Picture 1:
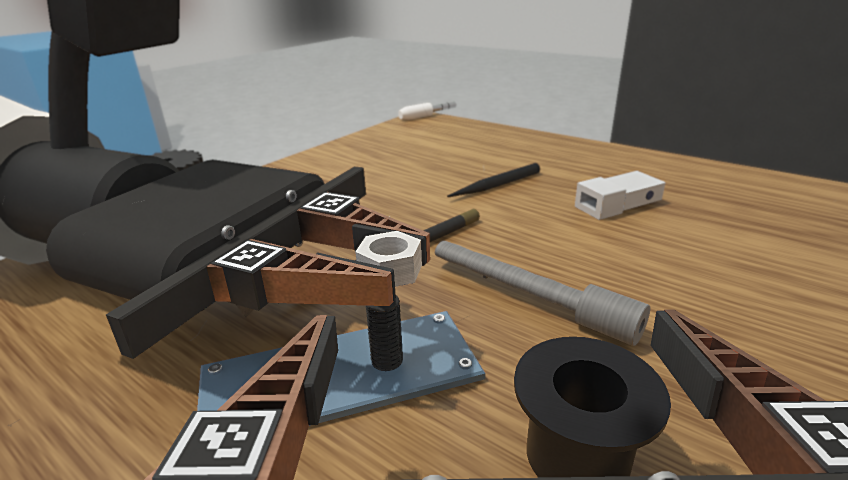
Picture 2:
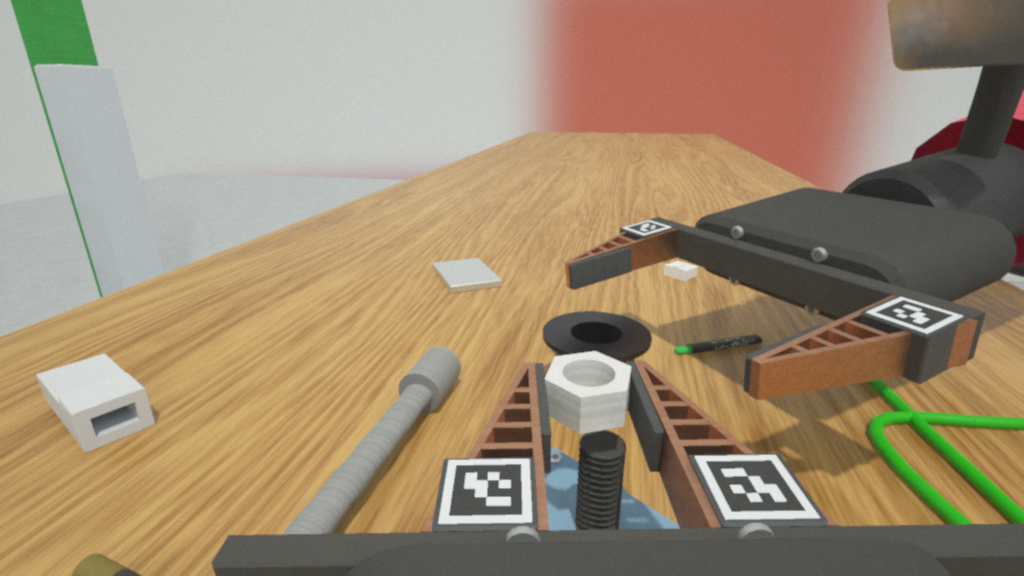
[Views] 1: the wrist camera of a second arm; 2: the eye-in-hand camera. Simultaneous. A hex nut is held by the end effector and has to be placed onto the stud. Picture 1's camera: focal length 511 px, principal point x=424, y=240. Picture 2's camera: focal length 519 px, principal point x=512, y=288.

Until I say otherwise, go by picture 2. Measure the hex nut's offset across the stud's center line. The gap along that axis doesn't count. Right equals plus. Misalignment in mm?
-4 mm
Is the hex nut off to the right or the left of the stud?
It's off to the left.
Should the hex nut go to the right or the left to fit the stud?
It should go to the right.
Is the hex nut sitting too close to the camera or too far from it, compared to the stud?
Too far
